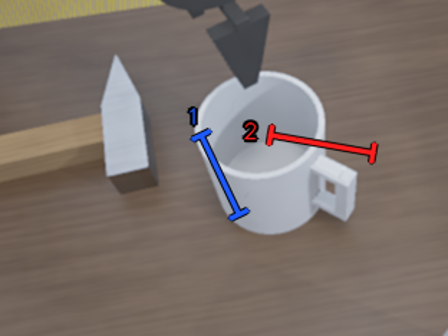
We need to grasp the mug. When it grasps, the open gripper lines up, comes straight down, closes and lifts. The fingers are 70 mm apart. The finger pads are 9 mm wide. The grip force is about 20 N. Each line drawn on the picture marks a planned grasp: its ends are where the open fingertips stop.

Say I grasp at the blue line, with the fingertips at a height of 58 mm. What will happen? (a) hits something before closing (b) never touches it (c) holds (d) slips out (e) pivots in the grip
a
